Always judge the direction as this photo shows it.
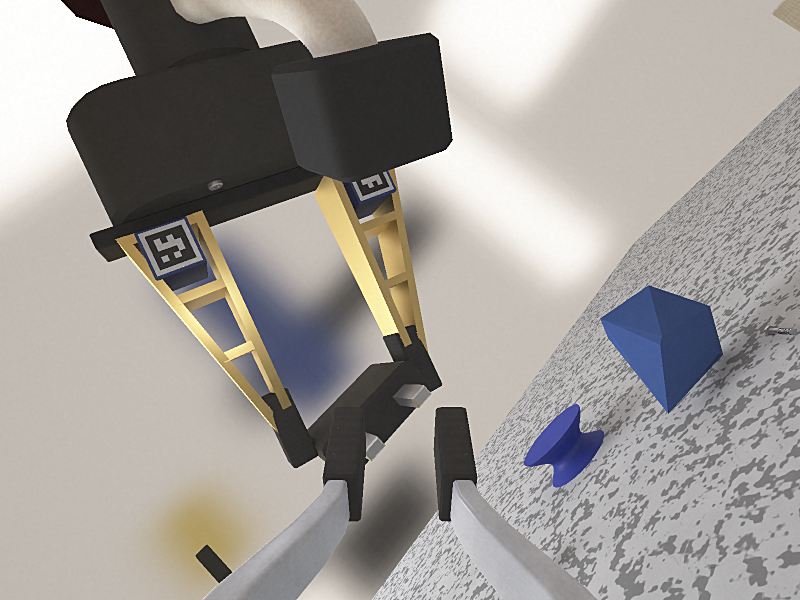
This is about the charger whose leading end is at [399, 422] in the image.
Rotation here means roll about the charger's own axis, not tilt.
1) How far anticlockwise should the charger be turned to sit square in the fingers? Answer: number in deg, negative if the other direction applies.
-18
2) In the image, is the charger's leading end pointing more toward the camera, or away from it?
toward
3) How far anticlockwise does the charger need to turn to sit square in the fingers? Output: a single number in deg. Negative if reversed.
-18
